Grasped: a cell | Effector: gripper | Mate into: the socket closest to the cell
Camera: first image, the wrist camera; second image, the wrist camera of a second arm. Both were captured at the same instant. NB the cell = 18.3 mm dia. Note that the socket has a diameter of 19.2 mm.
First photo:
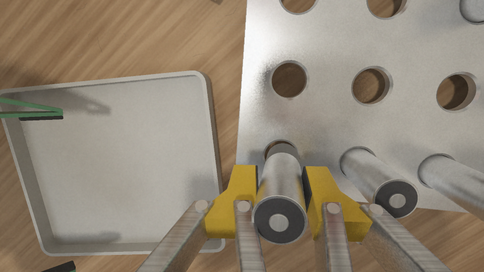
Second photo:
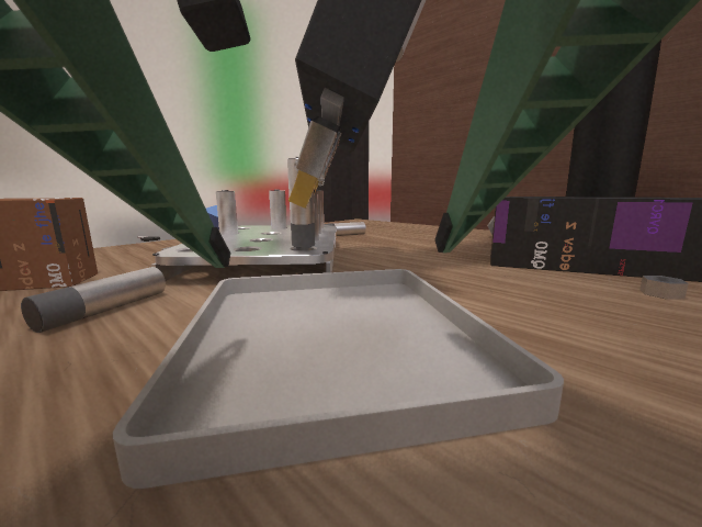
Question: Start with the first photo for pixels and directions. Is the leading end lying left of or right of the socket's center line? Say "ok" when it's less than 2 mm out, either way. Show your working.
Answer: Leading end at (282,158), socket at (280,157)
Gap along the axis ≈ 2.6 mm
Pushed straight in, it lands at (282,157)
Its miss has a component of 1.6 px right
Scale that way ≈ 1.72 px/mm
Offset = 1.6 / 1.72 = 0.9 mm
=> ok

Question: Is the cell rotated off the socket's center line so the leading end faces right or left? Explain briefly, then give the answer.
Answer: Leading end at (282,158)
50 mm back along its center line: (280,199)
If it were straight, that would be at (292,200)
The difference has a component of 12.3 px left
At about 2.63 px/mm, that's 12.3 / 2.63 = 4.7 mm
Its tail end leans asin(4.7 / 50) = 5° that way, so its leading end points right
=> Right
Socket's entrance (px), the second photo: (303,248)
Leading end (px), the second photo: (303,244)
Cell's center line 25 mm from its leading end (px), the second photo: (302,213)
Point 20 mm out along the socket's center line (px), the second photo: (302,222)
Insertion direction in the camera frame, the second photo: [0.00, 0.97, 0.23]
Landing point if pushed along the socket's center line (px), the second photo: (303,248)
